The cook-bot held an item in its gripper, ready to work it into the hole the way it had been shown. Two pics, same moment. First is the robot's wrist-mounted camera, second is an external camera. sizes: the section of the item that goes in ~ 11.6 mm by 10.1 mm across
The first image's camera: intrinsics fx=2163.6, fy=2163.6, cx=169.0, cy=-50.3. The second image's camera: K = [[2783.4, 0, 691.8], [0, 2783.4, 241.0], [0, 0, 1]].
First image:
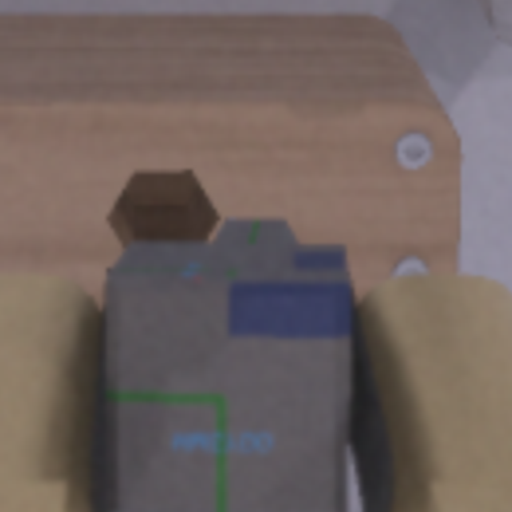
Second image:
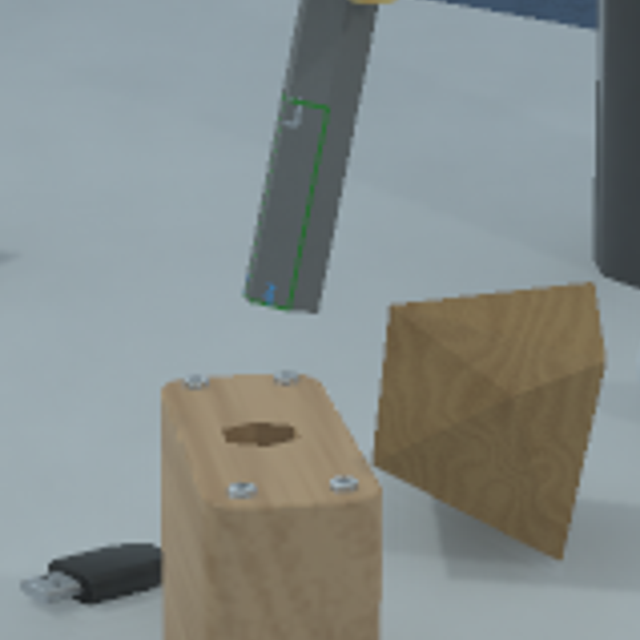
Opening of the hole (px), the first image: (163, 218)
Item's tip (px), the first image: (255, 268)
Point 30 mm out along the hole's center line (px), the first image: (169, 312)
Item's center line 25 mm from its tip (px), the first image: (247, 304)
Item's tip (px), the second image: (280, 304)
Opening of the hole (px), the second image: (260, 434)
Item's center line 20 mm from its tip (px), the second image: (307, 167)
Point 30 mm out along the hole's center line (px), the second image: (260, 235)
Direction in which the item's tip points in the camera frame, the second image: [-0.20, 0.98, 0.08]
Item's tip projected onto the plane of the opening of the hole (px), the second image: (280, 451)
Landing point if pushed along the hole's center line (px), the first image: (243, 204)
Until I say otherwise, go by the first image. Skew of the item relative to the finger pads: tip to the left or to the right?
Right
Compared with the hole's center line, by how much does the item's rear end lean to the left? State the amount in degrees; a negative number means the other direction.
3.6
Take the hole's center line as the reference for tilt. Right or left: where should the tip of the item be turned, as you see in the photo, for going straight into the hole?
left
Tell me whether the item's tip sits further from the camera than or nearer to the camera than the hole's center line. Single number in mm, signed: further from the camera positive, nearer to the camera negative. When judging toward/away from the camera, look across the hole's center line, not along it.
-1
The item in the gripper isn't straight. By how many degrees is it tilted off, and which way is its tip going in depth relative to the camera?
12.2°, tip away from the camera
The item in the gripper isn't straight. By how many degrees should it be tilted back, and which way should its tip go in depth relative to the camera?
12.2°, tip toward the camera
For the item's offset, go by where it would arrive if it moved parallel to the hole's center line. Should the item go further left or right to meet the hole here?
left
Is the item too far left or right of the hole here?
right
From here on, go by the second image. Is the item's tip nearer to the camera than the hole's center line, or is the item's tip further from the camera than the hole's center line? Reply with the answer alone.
Nearer
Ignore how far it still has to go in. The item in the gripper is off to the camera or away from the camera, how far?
To the camera, 8 mm.
